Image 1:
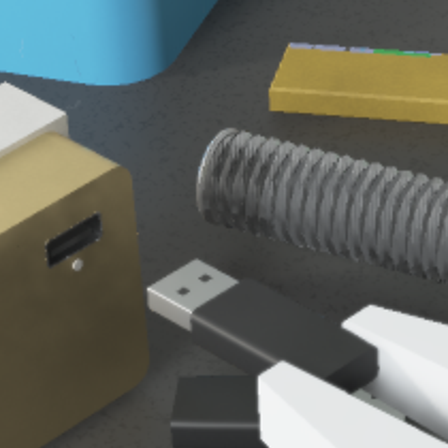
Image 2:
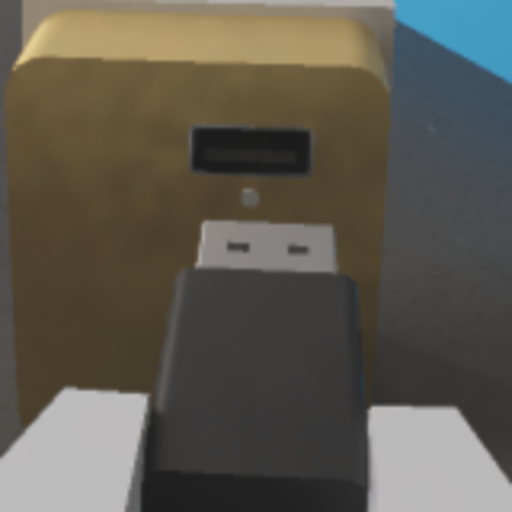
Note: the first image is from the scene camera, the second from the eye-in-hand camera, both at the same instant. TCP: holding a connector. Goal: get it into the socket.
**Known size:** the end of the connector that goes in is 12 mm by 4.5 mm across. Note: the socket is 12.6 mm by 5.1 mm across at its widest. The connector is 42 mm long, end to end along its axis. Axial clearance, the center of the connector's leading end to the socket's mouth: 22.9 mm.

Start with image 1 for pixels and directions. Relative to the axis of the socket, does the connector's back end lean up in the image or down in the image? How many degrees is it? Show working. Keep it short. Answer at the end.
Tip at (172,283)
30 mm back along its center line: (295,350)
If it were straight, that would be at (295,350)
The difference has a component of 0.0 px down in the image
At about 5.95 px/mm, that's 0.0 / 5.95 = 0.0 mm
Its back end leans asin(0.0 / 30) = 0° that way
Final answer: 0°
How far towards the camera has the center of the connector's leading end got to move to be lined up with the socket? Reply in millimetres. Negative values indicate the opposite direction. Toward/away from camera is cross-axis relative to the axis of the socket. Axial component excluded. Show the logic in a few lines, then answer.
Image 1: tip at (172,283), socket at (74,239)
Image 2: tip at (268,244), socket at (251,151)
Let g be the gap along the axis, d the offset away from image 1's camera, and s the offset downward in image 1
s ≈ -1.7 mm
In image 1 it looks 18.5 mm out along the axis: 0.76 g + 0.64 d = 18.5
In image 2 it looks 2.3 mm across the axis (right is positive): 0.72 d - 0.7 s = 2.3
Solving: g = 23.0 mm, d = 1.5 mm
Final answer: 1.5
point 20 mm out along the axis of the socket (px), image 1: (151,282)
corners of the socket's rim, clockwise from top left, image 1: (46,243), (98,212), (101,236), (49,267)
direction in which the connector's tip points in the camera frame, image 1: [-0.72, -0.36, 0.60]
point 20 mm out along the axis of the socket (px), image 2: (244,229)
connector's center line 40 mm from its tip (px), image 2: (254,496)
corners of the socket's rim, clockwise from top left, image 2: (192,127), (311,130), (309,175), (192,171)
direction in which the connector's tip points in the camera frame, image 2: [0.06, -0.22, 0.97]
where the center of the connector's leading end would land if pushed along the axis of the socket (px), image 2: (273,152)
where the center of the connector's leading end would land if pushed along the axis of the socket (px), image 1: (83,234)
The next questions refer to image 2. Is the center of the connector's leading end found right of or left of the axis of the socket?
right
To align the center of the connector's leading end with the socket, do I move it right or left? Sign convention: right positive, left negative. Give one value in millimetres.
-2.3
